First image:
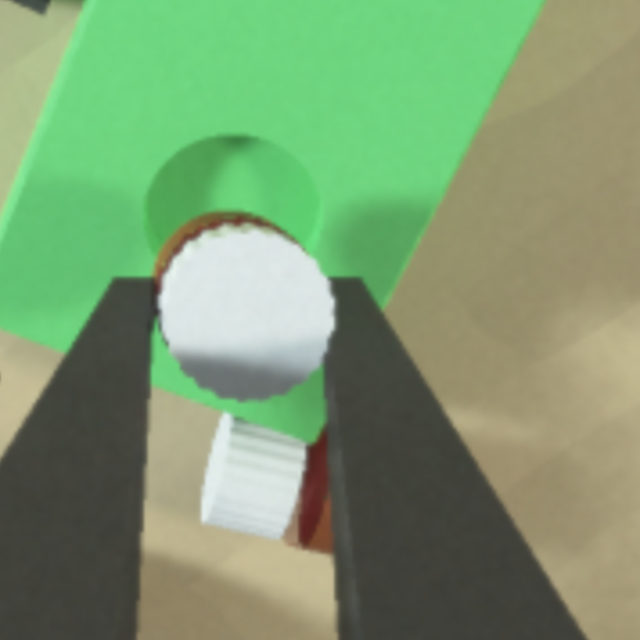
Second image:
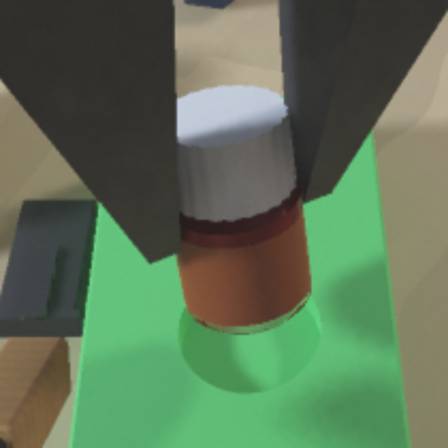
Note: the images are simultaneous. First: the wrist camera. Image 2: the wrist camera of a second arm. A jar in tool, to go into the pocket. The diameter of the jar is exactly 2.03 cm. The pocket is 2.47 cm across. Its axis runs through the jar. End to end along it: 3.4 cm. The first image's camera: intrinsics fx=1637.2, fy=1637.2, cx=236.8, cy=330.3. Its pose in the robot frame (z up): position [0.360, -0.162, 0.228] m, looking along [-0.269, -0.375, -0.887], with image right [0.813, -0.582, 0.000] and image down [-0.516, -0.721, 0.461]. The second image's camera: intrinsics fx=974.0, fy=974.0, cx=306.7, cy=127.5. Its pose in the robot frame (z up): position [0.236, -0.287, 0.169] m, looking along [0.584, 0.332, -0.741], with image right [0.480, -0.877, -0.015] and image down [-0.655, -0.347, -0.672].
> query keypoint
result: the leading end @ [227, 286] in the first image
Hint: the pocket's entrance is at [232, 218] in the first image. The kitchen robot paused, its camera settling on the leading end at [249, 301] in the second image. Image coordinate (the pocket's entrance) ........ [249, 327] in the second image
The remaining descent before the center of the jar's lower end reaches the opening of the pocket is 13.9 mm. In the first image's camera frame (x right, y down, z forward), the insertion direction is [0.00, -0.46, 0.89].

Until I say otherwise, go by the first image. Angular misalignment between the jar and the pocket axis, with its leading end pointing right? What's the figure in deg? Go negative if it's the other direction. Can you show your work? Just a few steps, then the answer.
Leading end at [227, 286]
30 mm back along its center line: [246, 313]
If it were straight, that would be at [226, 400]
The difference has a component of 19.0 px right
At about 8.78 px/mm, that's 19.0 / 8.78 = 2.2 mm
Its tail end leans asin(2.2 / 30) = 4° that way, so its leading end points left
Answer: -4
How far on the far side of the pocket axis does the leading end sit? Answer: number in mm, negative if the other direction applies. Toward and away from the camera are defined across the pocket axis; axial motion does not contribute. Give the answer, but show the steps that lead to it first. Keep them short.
The first image: leading end at [227, 286], pocket at [232, 218]
The second image: leading end at [249, 301], pocket at [249, 327]
Let g be the gap along the axis, d the offset away from the first image's camera, and s the offset to the right in the first image
s ≈ -0.6 mm
In the first image it looks 8.9 mm out along the axis: 0.4 g + 0.92 d = 8.9
In the second image it looks 4.1 mm out along the axis: 0.51 g - 0.82 d + 0.25 s = 4.1
Solving: g = 14.1 mm, d = 3.6 mm
Answer: 3.6
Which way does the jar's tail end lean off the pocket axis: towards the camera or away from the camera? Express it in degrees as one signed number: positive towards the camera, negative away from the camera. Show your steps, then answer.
If it were straight, the jar would be seen about 26° from end-on
It's seen about 7° from end-on
Its tail end leans 26 - 7 = 19° towards the camera, so its leading end points away from the camera
Answer: 19
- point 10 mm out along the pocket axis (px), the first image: [232, 248]
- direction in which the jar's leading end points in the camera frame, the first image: [-0.08, -0.13, 0.99]
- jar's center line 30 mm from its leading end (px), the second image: [224, 136]
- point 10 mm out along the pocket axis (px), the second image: [246, 296]
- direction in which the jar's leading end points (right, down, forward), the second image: [0.09, 0.88, 0.46]
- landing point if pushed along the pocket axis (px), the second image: [254, 345]
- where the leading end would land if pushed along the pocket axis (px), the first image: [228, 242]
